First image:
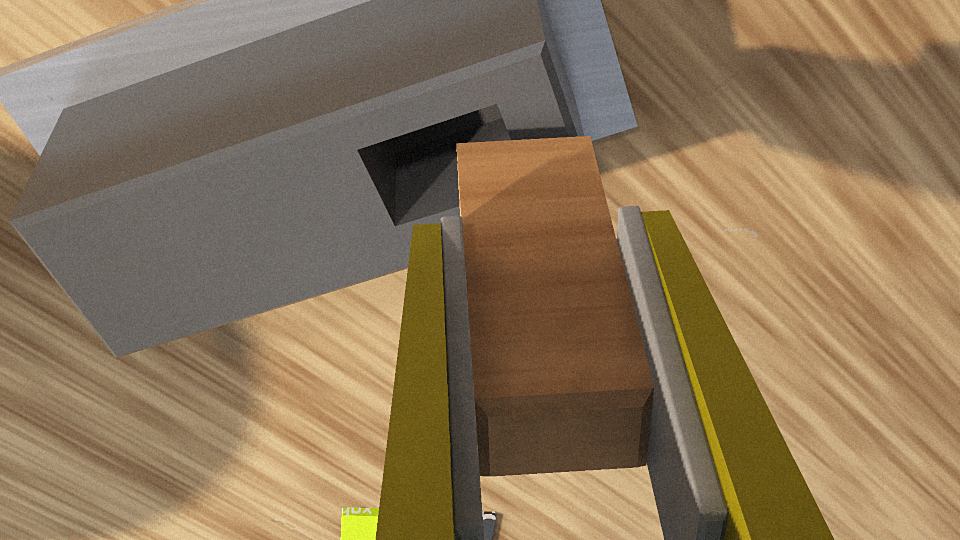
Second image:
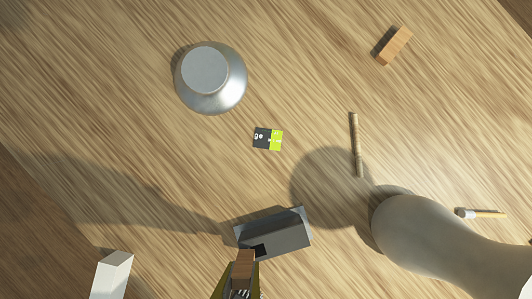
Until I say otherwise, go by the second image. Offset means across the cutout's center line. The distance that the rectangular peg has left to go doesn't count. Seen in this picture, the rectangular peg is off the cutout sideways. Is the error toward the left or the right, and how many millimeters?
Toward the left, 9.3 mm
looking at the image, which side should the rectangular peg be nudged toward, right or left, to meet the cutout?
right
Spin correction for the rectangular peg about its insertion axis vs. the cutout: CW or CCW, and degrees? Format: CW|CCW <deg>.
CCW 17.2
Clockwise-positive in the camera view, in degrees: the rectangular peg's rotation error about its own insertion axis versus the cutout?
17.2°
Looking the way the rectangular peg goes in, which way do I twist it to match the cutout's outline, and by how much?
Counterclockwise, 17.2°
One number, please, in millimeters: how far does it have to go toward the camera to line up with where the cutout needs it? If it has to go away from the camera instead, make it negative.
+2.3 mm
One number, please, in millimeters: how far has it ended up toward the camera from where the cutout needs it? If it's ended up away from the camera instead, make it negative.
-2.3 mm
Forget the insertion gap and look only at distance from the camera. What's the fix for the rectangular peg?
Move it toward the camera.
